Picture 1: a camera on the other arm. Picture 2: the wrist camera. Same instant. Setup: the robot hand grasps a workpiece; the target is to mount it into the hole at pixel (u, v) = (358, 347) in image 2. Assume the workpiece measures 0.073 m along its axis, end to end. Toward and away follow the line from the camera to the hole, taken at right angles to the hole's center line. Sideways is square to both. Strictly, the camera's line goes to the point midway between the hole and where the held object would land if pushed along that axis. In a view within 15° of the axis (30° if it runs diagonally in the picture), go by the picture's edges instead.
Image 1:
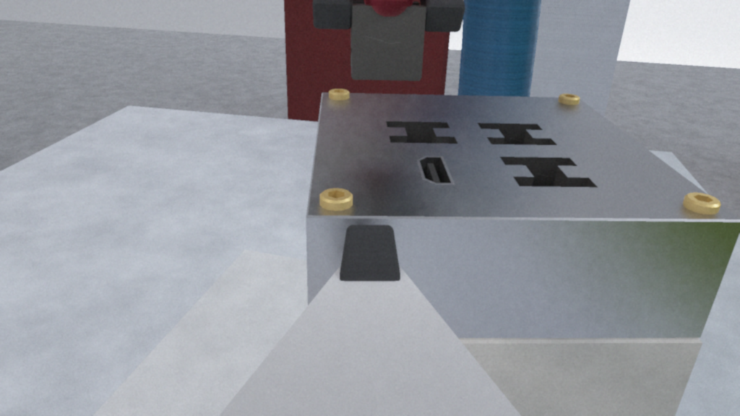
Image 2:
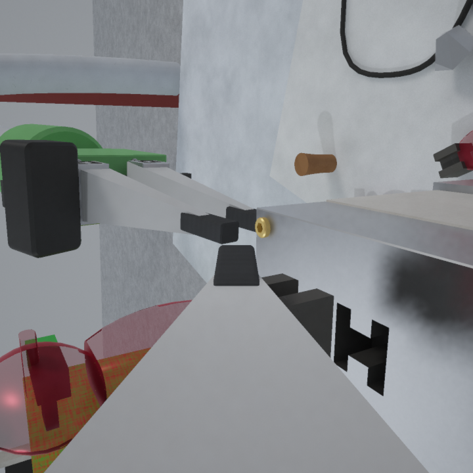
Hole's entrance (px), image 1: [420, 131]
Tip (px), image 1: [384, 73]
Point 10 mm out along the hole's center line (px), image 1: [423, 94]
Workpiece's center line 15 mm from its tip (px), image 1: [386, 9]
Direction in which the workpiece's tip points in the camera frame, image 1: [-0.03, 0.91, 0.41]
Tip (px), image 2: [307, 318]
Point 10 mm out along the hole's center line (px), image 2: [326, 357]
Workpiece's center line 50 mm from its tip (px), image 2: [67, 383]
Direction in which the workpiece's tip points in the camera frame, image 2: [0.86, -0.11, 0.50]
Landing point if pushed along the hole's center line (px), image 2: [358, 305]
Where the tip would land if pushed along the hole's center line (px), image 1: [381, 132]
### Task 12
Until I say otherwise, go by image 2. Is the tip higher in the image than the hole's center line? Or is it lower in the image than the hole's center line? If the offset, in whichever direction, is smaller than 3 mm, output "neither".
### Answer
Higher
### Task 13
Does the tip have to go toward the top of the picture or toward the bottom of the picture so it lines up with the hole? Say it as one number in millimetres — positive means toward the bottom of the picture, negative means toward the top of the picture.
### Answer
+9.2
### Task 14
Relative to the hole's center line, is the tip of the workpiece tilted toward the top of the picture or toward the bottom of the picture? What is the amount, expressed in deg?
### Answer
Up, 1.2°
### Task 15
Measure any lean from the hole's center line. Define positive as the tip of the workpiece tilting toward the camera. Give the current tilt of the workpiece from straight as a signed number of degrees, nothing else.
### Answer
-2.1
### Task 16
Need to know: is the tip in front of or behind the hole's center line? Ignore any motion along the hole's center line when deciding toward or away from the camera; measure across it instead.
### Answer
In front
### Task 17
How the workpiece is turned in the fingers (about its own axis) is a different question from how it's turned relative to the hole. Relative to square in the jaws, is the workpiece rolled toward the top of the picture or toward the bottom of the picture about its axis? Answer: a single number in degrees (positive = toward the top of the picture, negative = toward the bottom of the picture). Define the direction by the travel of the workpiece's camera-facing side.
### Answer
0.0
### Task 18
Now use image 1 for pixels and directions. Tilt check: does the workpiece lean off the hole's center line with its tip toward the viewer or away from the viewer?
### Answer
Toward
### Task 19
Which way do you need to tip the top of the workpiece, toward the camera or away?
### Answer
toward
